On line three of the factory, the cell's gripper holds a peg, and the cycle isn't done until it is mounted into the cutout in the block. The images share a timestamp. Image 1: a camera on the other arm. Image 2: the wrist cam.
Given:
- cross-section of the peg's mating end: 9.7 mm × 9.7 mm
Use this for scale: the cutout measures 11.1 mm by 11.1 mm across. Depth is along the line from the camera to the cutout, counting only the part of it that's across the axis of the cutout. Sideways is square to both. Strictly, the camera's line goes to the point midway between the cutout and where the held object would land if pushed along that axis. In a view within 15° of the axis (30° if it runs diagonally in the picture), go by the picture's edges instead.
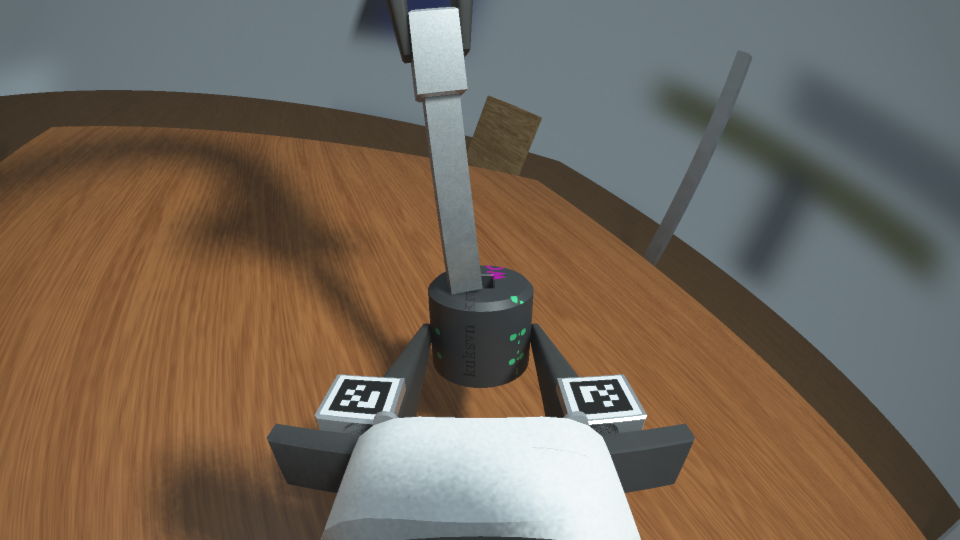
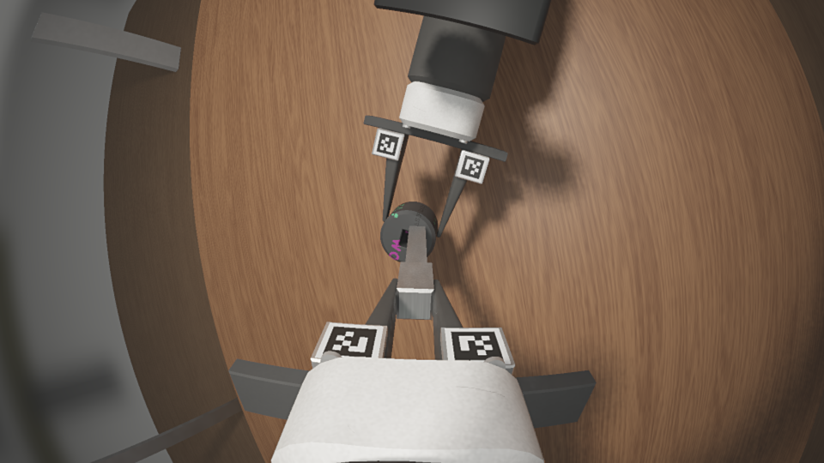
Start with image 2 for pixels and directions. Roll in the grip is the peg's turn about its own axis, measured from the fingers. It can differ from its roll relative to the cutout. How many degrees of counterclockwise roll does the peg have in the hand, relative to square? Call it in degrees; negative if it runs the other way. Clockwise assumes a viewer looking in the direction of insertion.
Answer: 0
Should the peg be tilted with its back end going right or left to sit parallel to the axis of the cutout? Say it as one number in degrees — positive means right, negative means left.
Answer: -6
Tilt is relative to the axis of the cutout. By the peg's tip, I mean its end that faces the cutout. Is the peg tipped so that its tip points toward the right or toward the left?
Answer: Its tip points toward the left.
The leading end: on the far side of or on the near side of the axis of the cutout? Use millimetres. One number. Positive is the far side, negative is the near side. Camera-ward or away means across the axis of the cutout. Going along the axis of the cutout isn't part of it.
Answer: -6
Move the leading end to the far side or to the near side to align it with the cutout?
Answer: far side
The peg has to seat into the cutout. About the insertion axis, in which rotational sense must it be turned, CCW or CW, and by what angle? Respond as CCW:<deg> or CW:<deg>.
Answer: CW:13
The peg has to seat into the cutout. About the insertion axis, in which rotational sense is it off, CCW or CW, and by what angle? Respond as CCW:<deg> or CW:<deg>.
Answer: CCW:13
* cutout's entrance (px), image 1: (476, 280)
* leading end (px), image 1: (464, 285)
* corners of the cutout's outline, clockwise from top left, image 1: (461, 274), (492, 274), (493, 287), (459, 287)
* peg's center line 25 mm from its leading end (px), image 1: (454, 209)
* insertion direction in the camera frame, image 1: [0.00, 0.94, 0.35]
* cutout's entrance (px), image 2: (409, 240)
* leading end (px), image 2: (417, 233)
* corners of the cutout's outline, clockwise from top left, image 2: (402, 229), (419, 234), (415, 250), (398, 245)
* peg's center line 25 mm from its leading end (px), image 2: (416, 248)
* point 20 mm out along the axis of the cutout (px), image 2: (404, 251)
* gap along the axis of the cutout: 1 mm
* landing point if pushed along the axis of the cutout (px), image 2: (417, 233)
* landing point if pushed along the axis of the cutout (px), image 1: (464, 288)
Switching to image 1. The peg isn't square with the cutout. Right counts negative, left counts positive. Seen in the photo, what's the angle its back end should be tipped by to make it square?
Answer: -6°
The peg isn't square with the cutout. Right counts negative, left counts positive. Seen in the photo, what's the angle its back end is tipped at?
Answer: 6°
